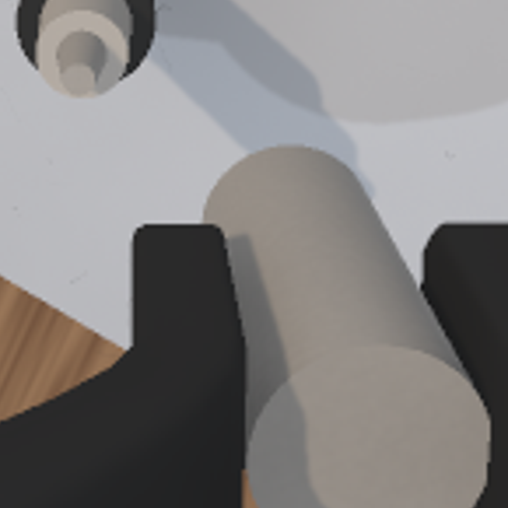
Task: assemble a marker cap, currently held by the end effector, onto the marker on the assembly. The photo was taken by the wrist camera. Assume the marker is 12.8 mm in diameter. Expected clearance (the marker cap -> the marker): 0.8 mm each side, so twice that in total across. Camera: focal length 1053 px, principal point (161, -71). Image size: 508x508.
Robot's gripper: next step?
Move the marker cap 19.7 mm left and 9.6 mm toward the camera. Then slide it straight on.
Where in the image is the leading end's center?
(286, 223)
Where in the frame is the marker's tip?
(78, 80)
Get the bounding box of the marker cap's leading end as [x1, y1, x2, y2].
[201, 144, 369, 300]
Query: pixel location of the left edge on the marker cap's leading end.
(201, 235)
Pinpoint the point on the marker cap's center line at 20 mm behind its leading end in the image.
(330, 345)
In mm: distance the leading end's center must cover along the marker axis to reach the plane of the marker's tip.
23.5 mm
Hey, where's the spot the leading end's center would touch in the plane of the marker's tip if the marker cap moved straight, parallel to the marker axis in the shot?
(255, 135)
